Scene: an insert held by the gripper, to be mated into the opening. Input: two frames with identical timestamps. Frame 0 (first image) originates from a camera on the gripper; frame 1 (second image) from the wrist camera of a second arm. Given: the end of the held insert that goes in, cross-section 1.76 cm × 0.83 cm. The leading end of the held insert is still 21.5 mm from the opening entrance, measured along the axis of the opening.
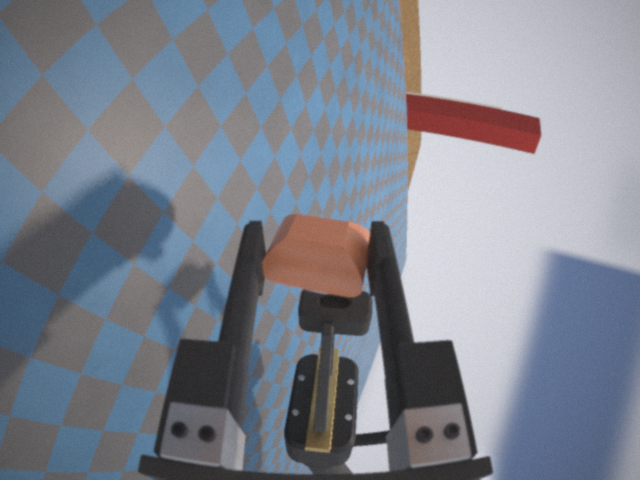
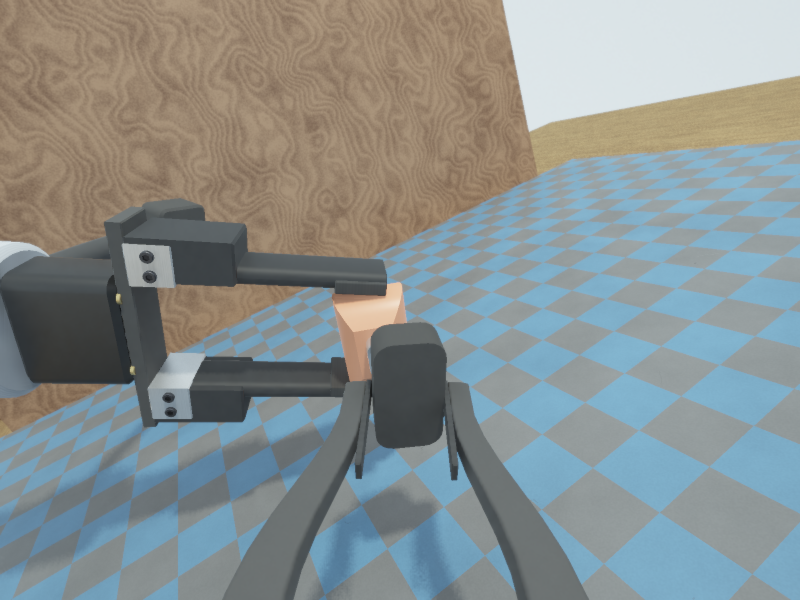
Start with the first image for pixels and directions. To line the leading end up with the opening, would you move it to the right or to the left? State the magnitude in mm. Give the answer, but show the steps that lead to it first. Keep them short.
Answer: Leading end at [318, 286], opening at [334, 301]
Gap along the axis ≈ 21.5 mm
Pushed straight in, it lands at [317, 311]
Its miss has a component of 16.3 px to the left
Scale that way ≈ 1.78 px/mm
Offset = 16.3 / 1.78 = 9.2 mm
Final answer: Right, 9.2 mm
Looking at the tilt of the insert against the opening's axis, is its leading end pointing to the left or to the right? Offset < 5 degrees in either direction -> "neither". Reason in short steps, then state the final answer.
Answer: Leading end at [318, 286]
30 mm back along its center line: [318, 243]
If it were straight, that would be at [318, 243]
The difference has a component of 0.1 px to the right
At about 2.24 px/mm, that's 0.1 / 2.24 = 0.0 mm
Its back end leans asin(0.0 / 30) = 0° that way
Final answer: neither
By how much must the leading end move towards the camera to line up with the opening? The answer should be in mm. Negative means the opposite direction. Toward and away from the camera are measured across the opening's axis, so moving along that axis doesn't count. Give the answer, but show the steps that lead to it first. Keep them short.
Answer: The first image: leading end at [318, 286], opening at [334, 301]
The second image: leading end at [378, 361], opening at [404, 373]
Let g be the gap along the axis, d the offset away from the first image's camera, and s the offset to the right in the first image
s ≈ -9.1 mm
In the first image it looks 6.9 mm out along the axis: 0.61 g + 0.79 d + 0.03 s = 6.9
In the second image it looks 7.0 mm out along the axis: 0.59 g - 0.21 d + 0.78 s = 7.0
Solving: g = 21.3 mm, d = -7.4 mm
Final answer: -7.4
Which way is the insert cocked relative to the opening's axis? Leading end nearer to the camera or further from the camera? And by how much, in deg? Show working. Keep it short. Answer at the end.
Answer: If it were straight, the insert would be seen about 40° from end-on
It's seen about 40° from end-on
Its back end leans 40 - 40 = 0°
Final answer: 0 degrees
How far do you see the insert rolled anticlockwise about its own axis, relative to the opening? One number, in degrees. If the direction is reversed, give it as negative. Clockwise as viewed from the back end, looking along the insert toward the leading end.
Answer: -7
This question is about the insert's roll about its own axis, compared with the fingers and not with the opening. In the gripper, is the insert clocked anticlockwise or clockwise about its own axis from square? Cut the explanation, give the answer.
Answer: Clockwise
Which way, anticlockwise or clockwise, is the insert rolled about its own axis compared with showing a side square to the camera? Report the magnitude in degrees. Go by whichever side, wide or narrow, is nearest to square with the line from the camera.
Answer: Clockwise, 13 degrees
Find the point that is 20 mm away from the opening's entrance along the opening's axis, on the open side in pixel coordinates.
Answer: [336, 278]
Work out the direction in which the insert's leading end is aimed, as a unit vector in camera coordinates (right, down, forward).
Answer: [0.00, 0.76, 0.65]
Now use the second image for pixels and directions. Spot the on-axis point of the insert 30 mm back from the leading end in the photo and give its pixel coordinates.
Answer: [373, 326]
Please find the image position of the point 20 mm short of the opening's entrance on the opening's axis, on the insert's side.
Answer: [398, 344]
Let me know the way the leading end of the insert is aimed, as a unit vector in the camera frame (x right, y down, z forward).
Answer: [0.13, 0.44, -0.89]
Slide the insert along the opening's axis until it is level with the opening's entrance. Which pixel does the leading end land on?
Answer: [383, 394]
